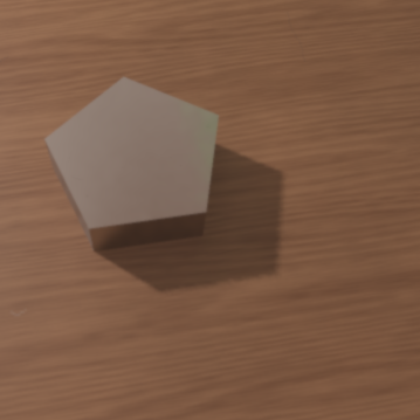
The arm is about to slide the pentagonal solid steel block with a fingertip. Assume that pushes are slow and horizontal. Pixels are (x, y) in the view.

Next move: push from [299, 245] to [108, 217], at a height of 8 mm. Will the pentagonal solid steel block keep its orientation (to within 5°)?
No
